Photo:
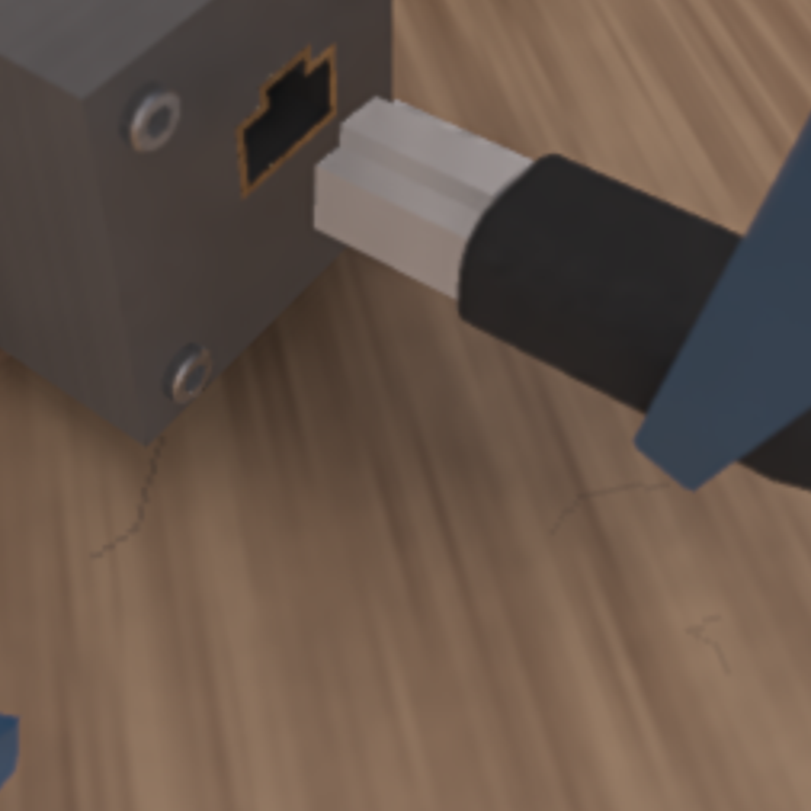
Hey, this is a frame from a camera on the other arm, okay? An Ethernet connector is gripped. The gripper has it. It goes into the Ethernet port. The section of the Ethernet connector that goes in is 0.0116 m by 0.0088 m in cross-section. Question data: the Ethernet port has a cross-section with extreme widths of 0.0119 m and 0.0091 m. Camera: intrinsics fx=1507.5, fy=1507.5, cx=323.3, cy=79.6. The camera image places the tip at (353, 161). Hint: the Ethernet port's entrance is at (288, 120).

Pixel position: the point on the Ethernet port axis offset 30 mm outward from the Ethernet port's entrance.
(587, 273)
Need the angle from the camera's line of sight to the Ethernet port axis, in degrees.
61
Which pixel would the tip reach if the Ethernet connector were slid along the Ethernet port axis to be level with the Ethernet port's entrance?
(283, 125)
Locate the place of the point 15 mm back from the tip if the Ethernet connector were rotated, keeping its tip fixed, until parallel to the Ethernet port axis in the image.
(502, 238)
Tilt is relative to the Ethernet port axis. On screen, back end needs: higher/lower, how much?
Lower, 2°
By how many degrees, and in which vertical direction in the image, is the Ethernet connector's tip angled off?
2° down
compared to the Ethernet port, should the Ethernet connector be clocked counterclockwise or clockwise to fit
counterclockwise
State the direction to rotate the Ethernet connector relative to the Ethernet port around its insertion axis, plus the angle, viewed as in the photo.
counterclockwise, 7°
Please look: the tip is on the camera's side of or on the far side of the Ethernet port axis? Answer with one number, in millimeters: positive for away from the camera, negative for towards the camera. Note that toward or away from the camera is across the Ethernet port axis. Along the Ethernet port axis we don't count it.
-1
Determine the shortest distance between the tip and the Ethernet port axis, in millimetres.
1
